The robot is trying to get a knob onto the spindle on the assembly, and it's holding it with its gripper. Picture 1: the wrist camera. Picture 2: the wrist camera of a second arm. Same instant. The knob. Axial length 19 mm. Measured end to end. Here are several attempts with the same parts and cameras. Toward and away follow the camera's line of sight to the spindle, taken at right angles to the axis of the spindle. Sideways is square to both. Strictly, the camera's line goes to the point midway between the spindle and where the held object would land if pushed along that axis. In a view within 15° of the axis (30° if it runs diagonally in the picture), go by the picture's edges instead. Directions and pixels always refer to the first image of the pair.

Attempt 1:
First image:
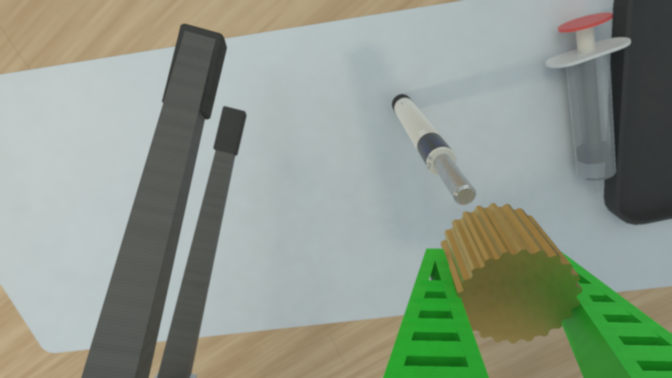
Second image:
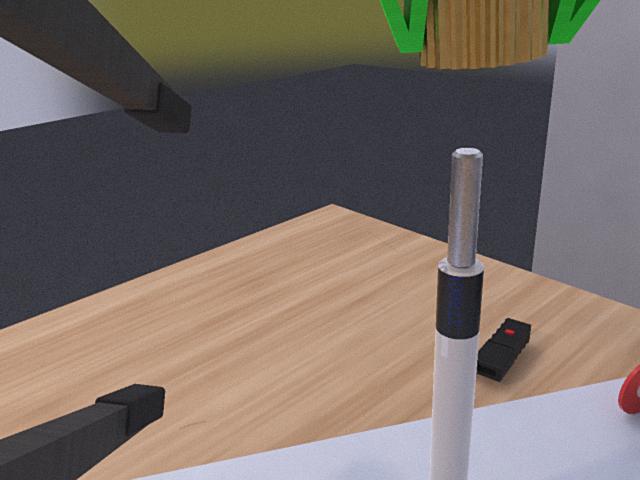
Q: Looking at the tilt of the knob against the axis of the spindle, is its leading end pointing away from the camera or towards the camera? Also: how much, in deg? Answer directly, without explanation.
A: Away, 3°
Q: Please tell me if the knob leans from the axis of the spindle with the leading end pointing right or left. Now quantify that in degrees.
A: Right, 3°
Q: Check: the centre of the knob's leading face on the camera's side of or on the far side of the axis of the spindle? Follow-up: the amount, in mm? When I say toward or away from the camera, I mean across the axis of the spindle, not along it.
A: Far side, 3 mm
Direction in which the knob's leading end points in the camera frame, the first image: [0.07, -0.42, 0.90]

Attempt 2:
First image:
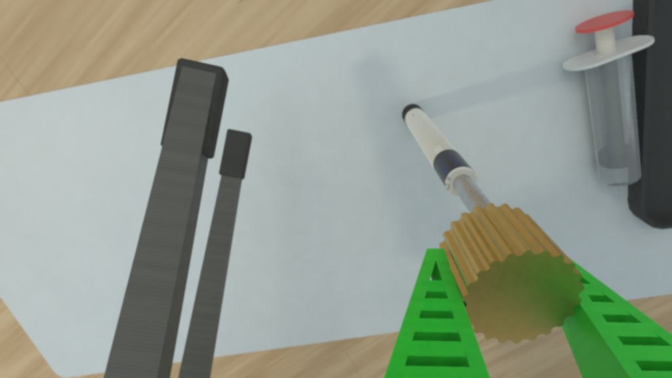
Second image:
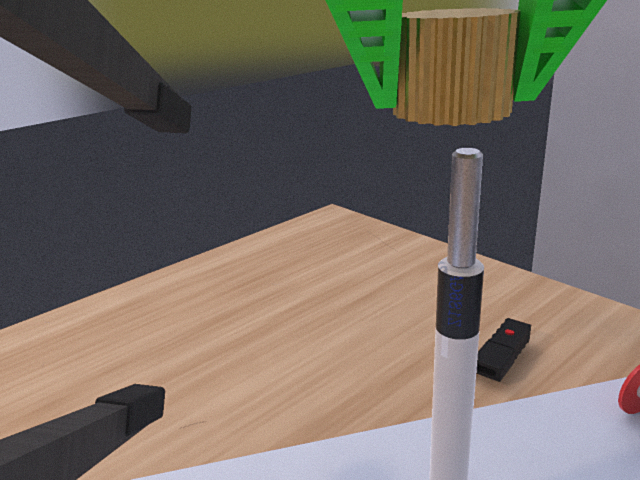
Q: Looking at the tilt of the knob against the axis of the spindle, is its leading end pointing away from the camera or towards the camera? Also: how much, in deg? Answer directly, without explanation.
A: 0°
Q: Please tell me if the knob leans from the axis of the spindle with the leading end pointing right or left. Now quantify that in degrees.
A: 0°
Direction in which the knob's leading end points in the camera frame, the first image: [0.00, -0.43, 0.90]

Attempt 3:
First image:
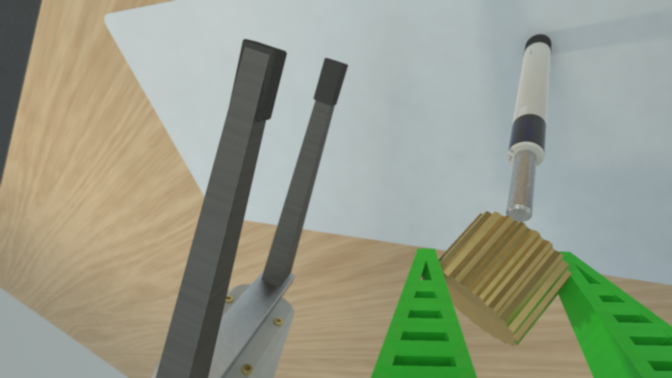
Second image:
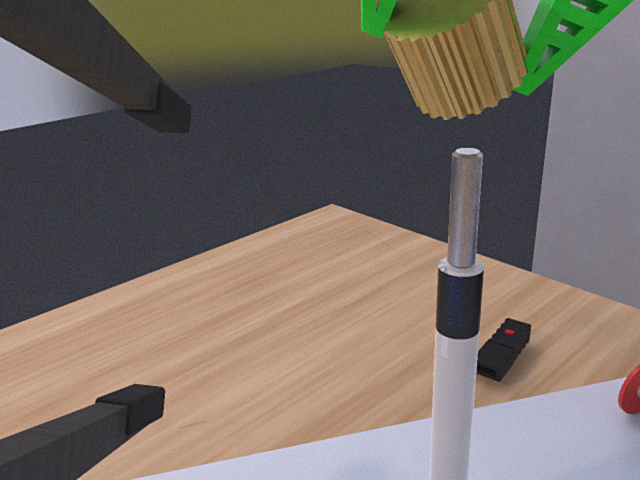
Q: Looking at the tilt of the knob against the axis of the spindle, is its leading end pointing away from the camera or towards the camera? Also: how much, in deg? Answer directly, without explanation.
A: Towards, 16°
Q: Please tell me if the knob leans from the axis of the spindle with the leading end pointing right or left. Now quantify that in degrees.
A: Right, 28°
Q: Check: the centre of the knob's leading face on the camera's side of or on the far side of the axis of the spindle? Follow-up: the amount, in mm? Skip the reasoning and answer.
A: Camera's side, 3 mm
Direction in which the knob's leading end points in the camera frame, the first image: [0.71, -0.68, 0.20]
